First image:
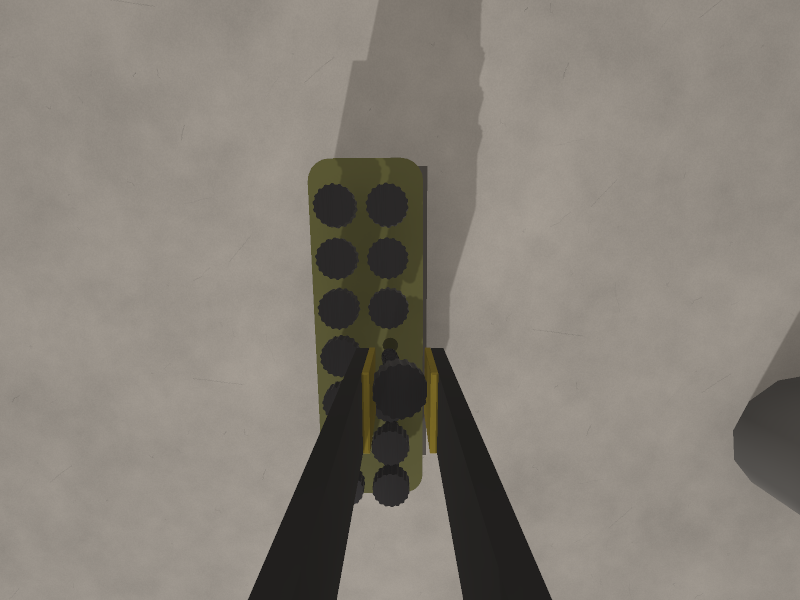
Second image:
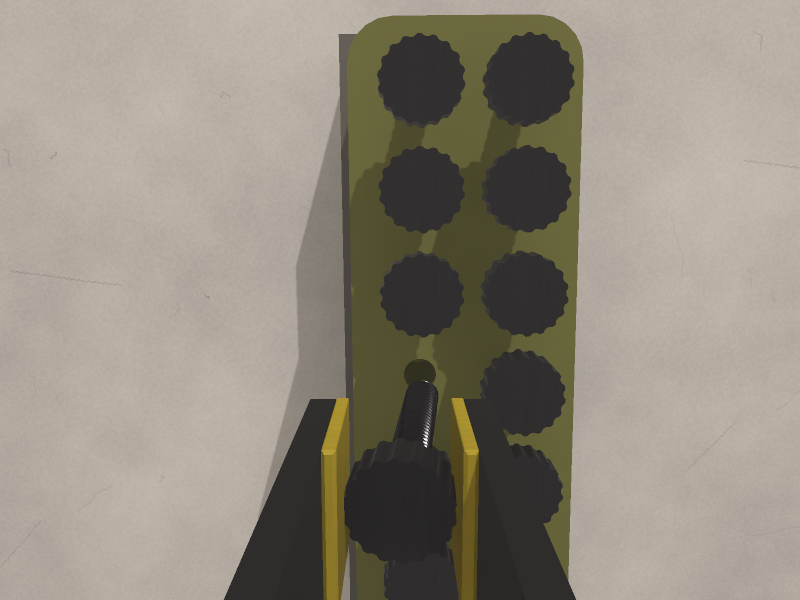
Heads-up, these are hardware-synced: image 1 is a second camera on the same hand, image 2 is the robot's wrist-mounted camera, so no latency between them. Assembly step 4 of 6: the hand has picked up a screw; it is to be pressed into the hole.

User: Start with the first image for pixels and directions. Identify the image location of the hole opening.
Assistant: x=390, y=345
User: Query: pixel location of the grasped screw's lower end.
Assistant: x=389, y=355
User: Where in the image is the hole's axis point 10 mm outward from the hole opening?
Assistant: x=389, y=353
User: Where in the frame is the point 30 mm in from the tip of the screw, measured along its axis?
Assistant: x=397, y=381
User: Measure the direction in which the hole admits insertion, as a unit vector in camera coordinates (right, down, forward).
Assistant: [0.00, -0.16, 0.99]
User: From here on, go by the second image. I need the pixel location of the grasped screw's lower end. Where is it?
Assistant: x=422, y=395
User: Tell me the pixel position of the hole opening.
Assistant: x=419, y=374
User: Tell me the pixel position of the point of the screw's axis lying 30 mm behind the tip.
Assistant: x=405, y=477
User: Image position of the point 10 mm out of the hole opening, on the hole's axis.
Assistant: x=421, y=388
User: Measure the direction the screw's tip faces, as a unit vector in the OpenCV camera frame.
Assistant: [0.10, -0.24, 0.97]
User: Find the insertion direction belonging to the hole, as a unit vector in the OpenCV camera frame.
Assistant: [0.00, -0.15, 0.99]
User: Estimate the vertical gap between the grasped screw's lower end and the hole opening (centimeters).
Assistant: 1.38 cm
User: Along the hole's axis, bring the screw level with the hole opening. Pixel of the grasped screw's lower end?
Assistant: x=419, y=375
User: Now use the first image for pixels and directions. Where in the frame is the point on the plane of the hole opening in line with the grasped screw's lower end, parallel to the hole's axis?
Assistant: x=390, y=344
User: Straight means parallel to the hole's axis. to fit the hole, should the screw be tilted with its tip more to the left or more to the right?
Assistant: right
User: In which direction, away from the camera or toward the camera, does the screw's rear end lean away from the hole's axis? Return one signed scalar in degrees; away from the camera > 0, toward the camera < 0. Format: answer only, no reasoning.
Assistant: -6
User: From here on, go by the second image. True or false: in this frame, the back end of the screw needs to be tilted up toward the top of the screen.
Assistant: True
